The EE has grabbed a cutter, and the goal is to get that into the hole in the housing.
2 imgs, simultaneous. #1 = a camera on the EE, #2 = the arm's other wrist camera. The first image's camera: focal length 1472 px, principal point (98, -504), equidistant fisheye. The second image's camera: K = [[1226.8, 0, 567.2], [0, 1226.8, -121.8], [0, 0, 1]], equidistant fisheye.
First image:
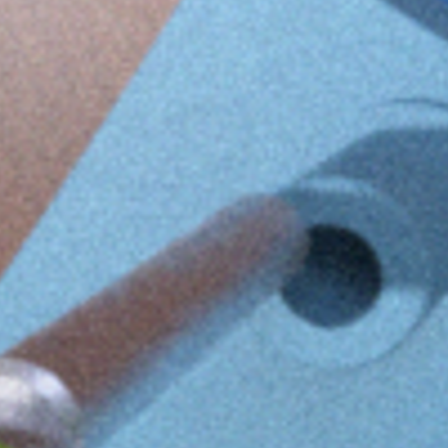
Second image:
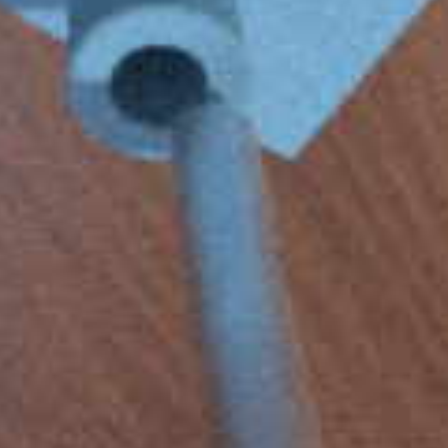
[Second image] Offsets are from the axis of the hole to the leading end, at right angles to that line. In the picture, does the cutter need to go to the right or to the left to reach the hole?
It needs to go to the left.
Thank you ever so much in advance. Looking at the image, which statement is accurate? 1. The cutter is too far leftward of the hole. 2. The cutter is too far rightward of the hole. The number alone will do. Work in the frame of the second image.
2
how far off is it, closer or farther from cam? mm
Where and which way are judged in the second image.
farther, 3.5 mm
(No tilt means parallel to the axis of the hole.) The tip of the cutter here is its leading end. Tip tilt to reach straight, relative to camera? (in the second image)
2° toward the camera.
